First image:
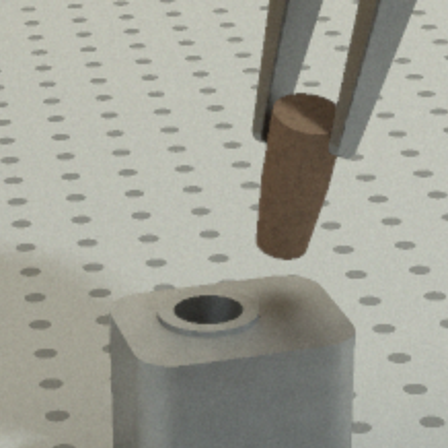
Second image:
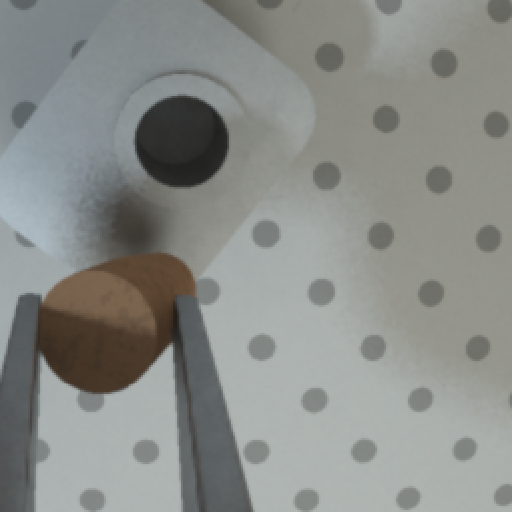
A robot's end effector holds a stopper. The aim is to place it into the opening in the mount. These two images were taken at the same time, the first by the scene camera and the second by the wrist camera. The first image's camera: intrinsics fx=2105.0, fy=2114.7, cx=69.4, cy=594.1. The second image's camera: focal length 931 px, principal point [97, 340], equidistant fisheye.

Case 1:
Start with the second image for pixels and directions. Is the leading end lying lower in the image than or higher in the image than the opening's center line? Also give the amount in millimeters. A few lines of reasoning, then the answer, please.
Leading end at [160, 288], opening at [182, 141]
Gap along the axis ≈ 8.2 mm
Pushed straight in, it lands at [159, 276]
Its miss has a component of 134.8 px down in the image
Scale that way ≈ 6.13 px/mm
Offset = 134.8 / 6.13 = 22.0 mm
So: lower, 22.0 mm
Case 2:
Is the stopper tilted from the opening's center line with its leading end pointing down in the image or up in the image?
down
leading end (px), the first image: [281, 244]
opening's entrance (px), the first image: [208, 309]
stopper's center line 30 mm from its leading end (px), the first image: [307, 125]
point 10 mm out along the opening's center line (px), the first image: [208, 266]
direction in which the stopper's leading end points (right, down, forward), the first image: [-0.11, 0.70, 0.70]
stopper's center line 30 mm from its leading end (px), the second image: [102, 328]
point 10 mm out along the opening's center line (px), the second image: [184, 148]
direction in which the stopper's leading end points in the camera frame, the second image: [0.30, -0.22, 0.93]
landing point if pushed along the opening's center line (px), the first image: [280, 279]
